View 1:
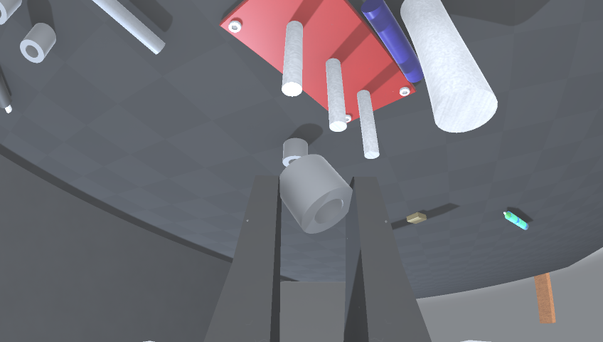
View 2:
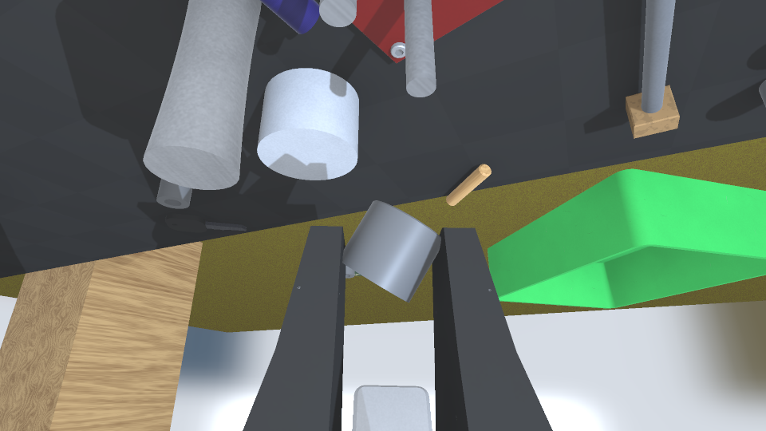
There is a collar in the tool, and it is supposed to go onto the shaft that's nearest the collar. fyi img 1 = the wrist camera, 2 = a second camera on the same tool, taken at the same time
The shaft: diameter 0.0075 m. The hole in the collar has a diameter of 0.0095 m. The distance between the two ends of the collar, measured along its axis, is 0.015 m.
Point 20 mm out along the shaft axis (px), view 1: [290, 133]
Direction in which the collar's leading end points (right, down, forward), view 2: [0.51, -0.85, 0.10]
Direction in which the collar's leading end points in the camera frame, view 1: [-0.50, -0.62, 0.61]
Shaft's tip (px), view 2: [421, 87]
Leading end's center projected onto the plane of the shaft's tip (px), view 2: [405, 87]
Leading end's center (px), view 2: [408, 221]
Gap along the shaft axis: 36.2 mm
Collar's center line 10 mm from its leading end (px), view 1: [319, 199]
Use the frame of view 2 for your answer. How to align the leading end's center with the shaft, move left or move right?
Right
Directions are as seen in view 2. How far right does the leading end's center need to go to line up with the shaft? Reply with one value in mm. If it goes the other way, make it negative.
+3.9
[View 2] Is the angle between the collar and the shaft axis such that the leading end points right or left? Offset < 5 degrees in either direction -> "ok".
Right
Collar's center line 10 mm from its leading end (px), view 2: [384, 261]
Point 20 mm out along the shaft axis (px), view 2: [424, 157]
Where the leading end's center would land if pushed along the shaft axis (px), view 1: [302, 89]
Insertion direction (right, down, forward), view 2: [0.01, -0.93, 0.38]
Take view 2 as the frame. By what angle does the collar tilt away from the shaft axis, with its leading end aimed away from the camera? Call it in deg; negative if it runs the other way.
-12
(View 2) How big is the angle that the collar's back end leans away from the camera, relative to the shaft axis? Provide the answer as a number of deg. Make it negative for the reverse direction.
+12
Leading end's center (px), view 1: [302, 177]
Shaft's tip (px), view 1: [291, 89]
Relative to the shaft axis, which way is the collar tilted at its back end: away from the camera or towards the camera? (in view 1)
Towards
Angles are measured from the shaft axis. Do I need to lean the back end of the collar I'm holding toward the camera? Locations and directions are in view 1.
No.
